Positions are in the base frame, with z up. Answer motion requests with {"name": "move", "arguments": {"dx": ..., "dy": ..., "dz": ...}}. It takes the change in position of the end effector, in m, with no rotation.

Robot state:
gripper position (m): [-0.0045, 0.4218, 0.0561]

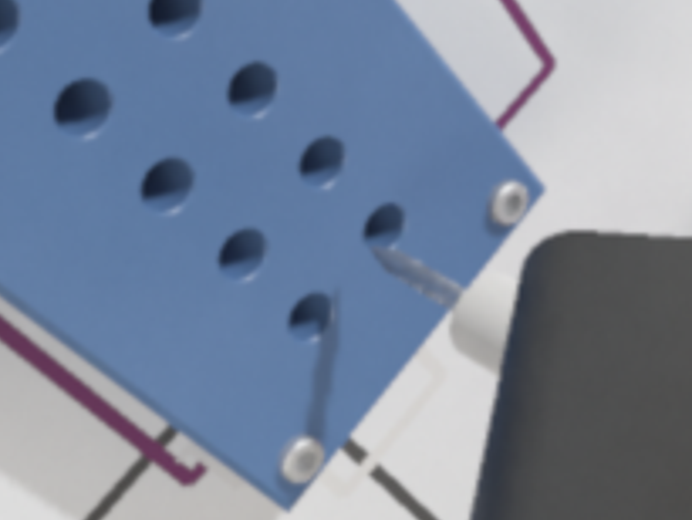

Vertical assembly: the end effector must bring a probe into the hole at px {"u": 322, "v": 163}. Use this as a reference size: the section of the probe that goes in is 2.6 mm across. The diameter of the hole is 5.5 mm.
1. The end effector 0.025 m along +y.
{"name": "move", "arguments": {"dx": 0.0000, "dy": 0.0250, "dz": 0.0000}}
